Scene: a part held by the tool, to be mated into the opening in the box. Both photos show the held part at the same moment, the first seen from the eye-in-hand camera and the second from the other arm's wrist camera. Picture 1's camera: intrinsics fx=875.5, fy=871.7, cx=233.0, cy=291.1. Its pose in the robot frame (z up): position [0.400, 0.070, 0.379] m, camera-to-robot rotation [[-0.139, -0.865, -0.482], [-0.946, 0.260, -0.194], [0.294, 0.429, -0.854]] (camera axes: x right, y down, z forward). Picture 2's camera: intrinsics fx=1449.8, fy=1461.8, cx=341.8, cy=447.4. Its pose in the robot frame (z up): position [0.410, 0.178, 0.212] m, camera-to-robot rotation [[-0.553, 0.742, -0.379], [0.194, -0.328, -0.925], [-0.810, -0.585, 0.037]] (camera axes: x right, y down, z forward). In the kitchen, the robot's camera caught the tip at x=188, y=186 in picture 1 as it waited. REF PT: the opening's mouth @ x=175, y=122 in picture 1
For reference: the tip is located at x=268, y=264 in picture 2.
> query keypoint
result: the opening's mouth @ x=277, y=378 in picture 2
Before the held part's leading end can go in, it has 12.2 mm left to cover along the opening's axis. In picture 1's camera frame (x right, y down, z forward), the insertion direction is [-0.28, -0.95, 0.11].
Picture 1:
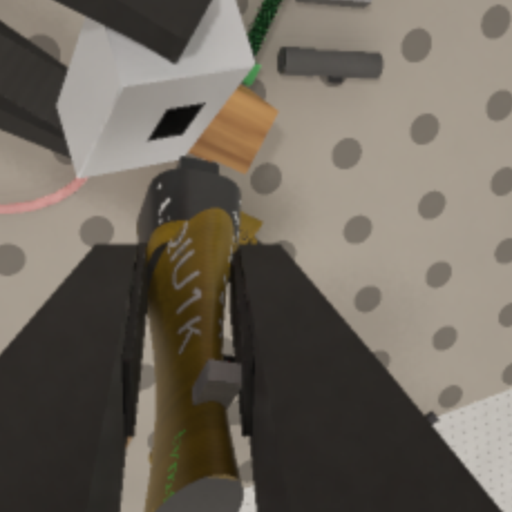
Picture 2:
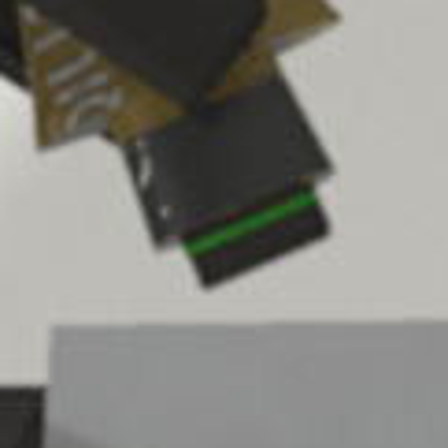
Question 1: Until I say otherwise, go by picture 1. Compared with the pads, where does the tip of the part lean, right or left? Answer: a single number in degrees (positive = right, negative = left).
0
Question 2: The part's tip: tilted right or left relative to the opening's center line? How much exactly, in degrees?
12 deg right
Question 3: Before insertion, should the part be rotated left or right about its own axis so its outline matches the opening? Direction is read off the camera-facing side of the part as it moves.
left
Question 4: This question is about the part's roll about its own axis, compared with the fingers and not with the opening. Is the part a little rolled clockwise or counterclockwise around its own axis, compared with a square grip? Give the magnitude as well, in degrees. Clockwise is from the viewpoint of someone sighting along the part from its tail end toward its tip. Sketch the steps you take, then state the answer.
Across its tip, its midline runs from x=170, y=182 to x=205, y=189
Square in the fingers, that would run from x=169, y=185 to x=206, y=186
So it's rolled about 15° clockwise
=> 15 deg clockwise
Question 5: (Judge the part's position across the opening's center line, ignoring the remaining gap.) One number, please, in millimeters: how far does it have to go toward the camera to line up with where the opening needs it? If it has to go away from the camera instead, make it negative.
-1.2 mm
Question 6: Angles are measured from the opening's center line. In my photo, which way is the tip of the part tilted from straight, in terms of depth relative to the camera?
Away from the camera
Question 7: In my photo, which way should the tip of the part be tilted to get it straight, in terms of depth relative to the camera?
Toward the camera
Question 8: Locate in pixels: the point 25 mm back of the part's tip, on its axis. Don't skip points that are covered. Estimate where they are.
x=187, y=300
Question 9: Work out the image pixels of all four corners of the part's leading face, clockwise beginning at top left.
x=180, y=155, x=217, y=162, x=194, y=214, x=160, y=208
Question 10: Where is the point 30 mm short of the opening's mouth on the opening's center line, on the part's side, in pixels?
x=222, y=279
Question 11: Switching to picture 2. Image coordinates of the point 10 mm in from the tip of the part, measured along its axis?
x=229, y=175
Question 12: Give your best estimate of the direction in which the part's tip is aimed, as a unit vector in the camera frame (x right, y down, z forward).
[0.40, 0.91, 0.08]
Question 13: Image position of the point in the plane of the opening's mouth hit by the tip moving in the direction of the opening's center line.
x=269, y=373
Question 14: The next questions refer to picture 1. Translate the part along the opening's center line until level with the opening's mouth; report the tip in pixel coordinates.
x=169, y=122
